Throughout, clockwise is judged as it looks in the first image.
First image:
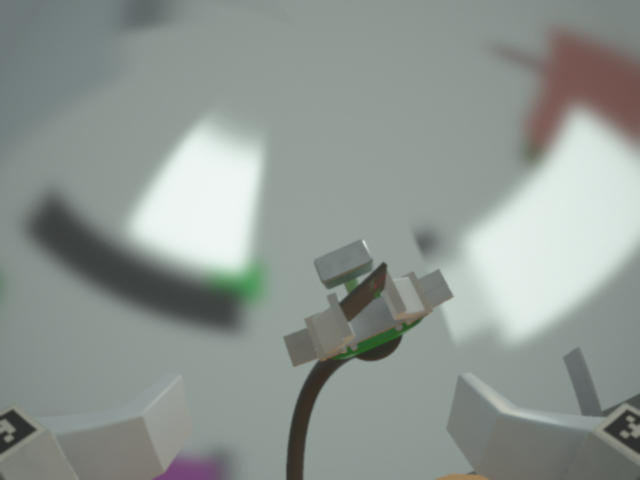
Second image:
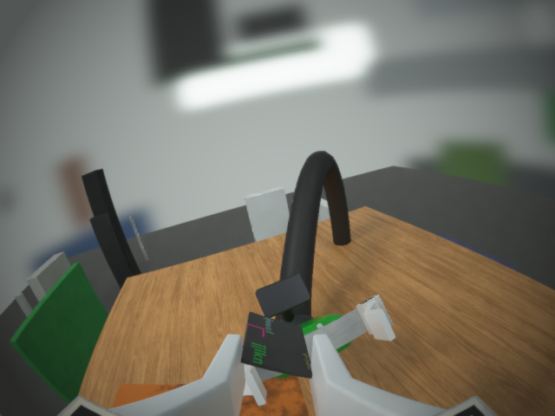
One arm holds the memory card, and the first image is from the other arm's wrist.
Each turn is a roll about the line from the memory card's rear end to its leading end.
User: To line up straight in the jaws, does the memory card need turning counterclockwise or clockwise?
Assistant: Clockwise
